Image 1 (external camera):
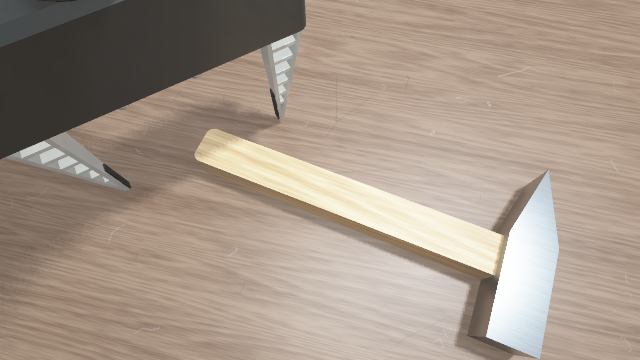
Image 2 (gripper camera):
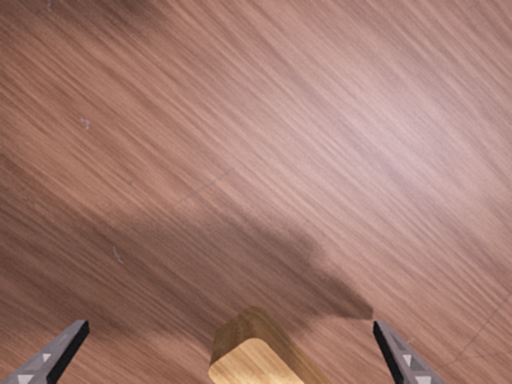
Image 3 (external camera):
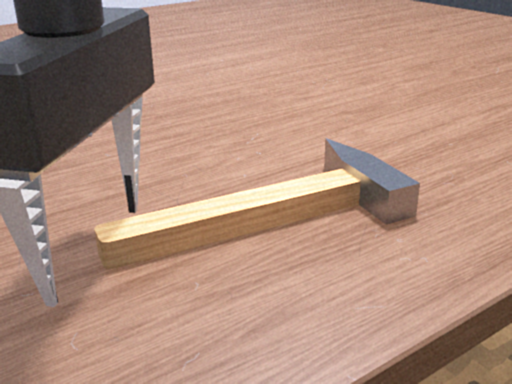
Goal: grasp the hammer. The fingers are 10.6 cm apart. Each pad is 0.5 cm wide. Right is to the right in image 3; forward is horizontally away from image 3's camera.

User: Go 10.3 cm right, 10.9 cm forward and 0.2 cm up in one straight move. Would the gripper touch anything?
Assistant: Yes.
